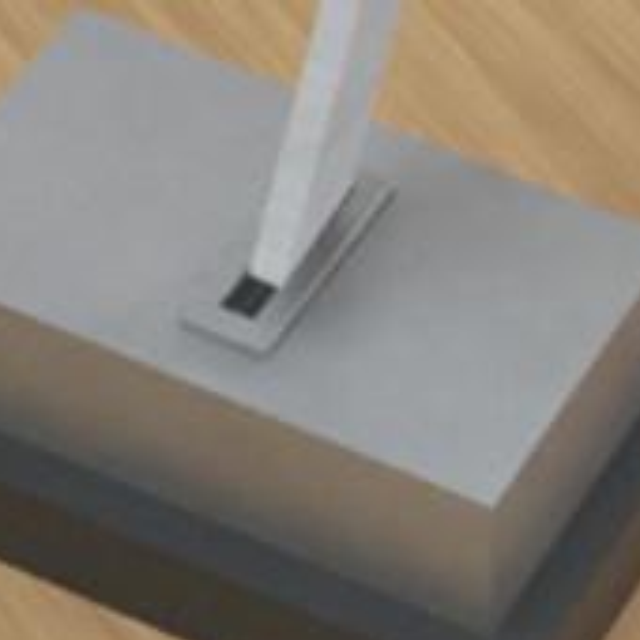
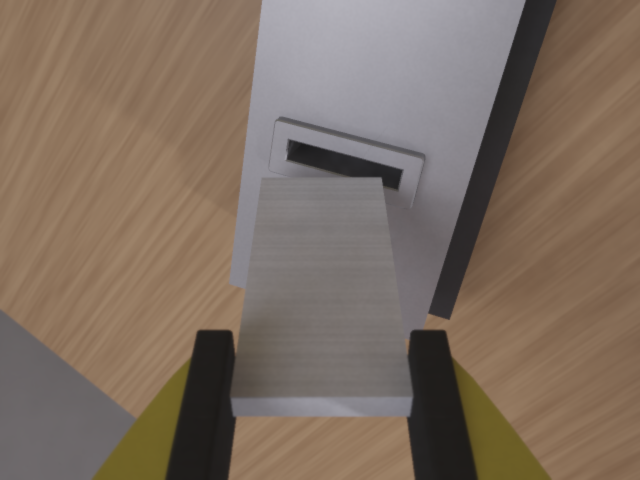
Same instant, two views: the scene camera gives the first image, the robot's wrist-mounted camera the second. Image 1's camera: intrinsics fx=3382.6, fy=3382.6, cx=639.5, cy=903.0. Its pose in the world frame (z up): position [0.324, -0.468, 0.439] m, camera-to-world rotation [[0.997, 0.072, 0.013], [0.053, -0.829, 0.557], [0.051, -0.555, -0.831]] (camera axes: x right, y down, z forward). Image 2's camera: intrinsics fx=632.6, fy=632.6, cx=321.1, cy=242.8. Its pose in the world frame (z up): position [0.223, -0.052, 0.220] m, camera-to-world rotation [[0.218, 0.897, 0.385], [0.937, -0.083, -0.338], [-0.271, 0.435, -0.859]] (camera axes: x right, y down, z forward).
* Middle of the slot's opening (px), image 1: (288, 245)
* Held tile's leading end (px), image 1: (299, 232)
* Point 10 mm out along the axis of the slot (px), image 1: (285, 197)
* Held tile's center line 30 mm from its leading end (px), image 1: (347, 61)
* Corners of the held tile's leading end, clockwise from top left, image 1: (317, 179), (348, 192), (281, 288), (248, 274)
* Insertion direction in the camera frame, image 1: [-0.05, 0.55, 0.83]
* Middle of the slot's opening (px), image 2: (342, 165)
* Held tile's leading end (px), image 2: (321, 185)
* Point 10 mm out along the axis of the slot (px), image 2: (333, 178)
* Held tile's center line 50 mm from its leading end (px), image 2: (321, 320)
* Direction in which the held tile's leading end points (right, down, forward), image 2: [0.00, -0.60, 0.80]
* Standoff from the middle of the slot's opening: 7 mm
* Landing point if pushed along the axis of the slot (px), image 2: (328, 175)
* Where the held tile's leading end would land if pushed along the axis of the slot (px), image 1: (301, 267)

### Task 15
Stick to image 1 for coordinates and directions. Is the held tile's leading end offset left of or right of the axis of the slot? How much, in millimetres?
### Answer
Right, 2 mm

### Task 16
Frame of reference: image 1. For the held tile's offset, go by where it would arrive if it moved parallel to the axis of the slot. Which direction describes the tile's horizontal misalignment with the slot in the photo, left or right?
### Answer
Right

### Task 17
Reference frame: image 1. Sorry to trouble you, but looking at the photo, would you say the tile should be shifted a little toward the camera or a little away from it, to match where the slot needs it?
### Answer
away

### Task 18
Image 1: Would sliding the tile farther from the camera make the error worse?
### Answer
No

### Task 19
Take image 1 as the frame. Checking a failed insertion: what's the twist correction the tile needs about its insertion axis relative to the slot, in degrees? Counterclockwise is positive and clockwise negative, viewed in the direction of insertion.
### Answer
-9°

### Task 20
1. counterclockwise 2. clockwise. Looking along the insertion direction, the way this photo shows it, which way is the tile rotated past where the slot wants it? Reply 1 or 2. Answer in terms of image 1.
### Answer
1

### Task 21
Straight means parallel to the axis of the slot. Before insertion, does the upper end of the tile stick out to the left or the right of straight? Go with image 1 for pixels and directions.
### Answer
right

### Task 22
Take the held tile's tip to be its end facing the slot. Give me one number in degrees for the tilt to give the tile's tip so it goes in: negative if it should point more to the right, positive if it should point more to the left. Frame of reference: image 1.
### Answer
-15°

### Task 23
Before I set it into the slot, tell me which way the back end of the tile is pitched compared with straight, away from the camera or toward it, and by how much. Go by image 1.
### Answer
Away from the camera by 11°

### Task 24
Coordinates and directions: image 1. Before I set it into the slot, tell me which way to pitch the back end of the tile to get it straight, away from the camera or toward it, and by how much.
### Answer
Toward the camera by 11°
